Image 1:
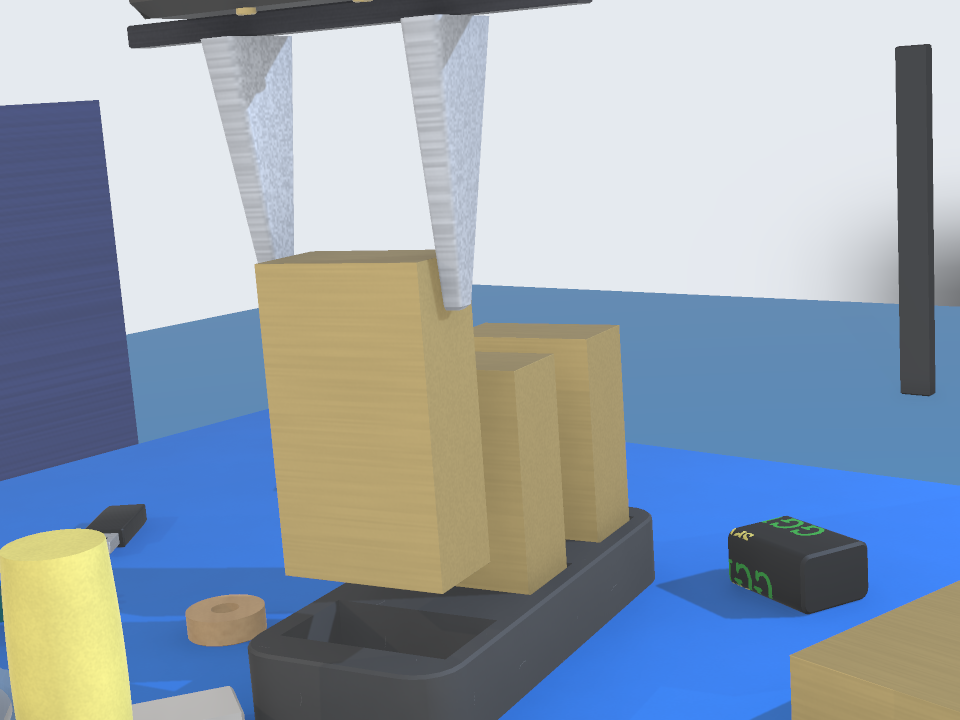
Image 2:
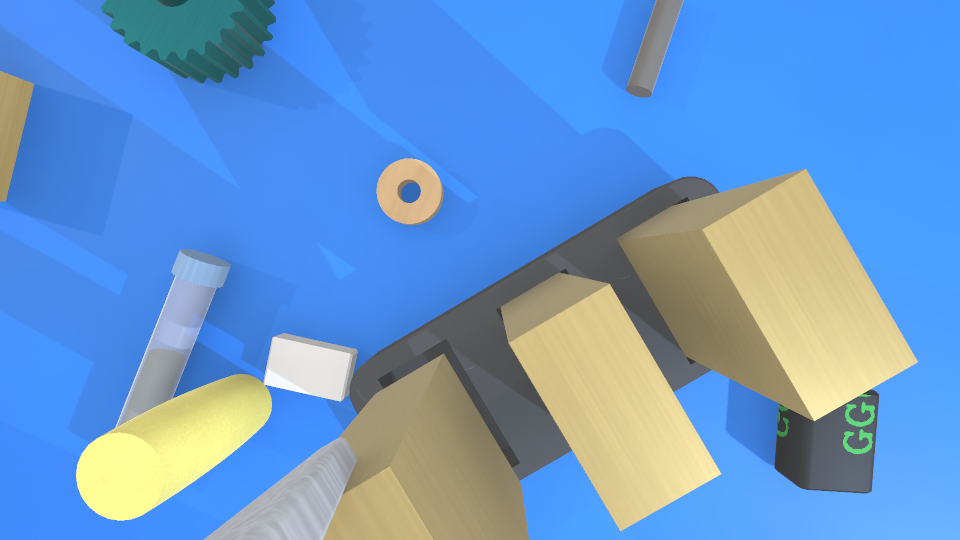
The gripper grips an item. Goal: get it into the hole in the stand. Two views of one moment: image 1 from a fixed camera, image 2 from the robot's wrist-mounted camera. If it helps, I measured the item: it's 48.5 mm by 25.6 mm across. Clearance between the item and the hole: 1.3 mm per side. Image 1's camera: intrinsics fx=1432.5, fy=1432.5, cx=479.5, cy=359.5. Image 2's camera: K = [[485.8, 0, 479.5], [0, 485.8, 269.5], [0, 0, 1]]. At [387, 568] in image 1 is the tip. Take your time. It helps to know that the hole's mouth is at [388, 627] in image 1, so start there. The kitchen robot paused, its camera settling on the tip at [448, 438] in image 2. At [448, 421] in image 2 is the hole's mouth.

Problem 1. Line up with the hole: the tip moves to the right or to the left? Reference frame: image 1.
Left
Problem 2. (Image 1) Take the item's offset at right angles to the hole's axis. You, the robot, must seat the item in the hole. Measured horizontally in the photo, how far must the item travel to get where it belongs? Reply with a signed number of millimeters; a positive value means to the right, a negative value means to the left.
-1.1 mm
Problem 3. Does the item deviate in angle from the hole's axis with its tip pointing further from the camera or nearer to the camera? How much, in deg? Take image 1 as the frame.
0.0 deg
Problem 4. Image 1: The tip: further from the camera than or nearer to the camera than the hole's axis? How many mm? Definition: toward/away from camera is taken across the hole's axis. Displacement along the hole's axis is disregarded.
Further, 0.4 mm
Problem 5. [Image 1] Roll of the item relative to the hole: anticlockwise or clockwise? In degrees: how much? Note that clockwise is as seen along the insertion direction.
0.0 deg
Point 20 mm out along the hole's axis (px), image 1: [382, 556]
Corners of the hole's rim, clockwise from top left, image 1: [280, 635], [338, 599], [497, 620], [445, 659]
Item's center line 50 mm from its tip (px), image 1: [371, 385]
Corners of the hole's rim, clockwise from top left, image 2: [377, 379], [446, 338], [520, 463], [451, 502]
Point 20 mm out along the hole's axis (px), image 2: [443, 442]
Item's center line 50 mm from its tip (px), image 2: [428, 524]
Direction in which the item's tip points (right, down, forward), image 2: [0.02, -0.03, 1.00]
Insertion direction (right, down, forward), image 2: [0.02, -0.03, 1.00]
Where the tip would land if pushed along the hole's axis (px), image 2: [452, 421]
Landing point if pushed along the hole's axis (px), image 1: [392, 626]
